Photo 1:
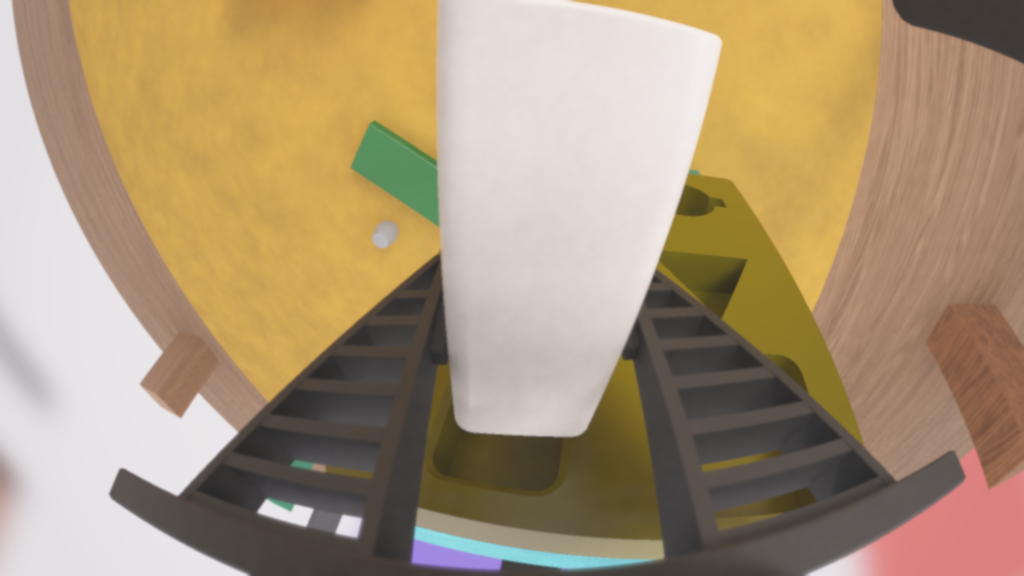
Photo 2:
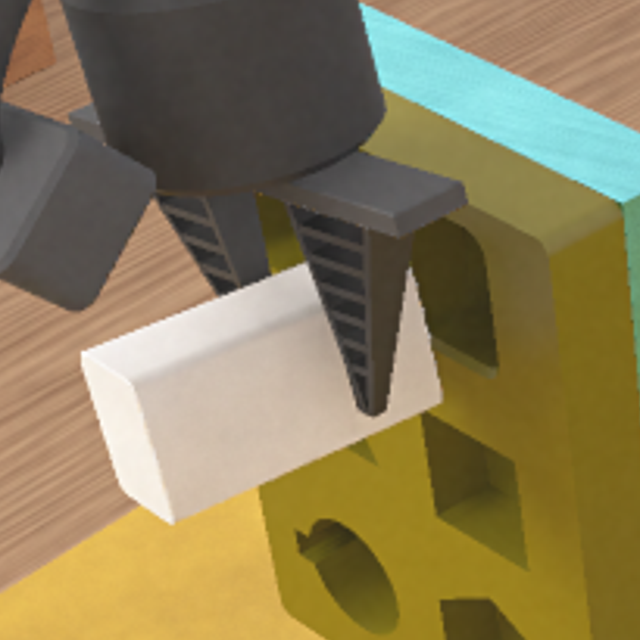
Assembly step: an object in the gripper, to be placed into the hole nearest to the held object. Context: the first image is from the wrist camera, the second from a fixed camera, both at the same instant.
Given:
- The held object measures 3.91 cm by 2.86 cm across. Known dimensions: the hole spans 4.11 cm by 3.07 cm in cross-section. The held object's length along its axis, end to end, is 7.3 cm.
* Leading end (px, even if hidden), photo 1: (522, 362)
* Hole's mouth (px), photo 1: (506, 407)
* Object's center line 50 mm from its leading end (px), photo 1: (550, 158)
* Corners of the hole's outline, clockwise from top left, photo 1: (469, 342), (573, 353), (555, 491), (424, 468)
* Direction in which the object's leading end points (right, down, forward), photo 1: [-0.07, 0.74, 0.67]
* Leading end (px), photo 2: (400, 322)
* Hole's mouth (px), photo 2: (445, 288)
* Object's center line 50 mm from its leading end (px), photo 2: (217, 400)
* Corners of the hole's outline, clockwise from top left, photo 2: (394, 197), (477, 240), (495, 377), (415, 333)
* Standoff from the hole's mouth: 12.2 mm
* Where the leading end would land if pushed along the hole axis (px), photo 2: (438, 302)
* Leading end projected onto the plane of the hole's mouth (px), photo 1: (524, 391)
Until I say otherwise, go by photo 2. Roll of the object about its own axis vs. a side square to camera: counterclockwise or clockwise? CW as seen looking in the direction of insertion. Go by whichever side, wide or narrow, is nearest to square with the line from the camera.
Clockwise
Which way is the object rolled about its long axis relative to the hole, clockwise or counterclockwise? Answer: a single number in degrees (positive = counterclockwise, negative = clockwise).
10
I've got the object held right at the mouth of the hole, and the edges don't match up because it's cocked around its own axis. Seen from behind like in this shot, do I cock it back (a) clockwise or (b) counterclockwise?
a
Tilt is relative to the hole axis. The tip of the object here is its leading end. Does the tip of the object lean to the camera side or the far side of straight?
It leans to the camera side, by 6°.
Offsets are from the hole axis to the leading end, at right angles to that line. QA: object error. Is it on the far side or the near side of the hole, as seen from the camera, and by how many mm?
Far side, 6.5 mm
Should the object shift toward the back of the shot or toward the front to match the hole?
Toward the front
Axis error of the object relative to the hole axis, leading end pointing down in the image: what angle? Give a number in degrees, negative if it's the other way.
5
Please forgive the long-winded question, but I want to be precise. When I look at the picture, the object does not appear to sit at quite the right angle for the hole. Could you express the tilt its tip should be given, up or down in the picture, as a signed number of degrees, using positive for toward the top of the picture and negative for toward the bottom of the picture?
+5°
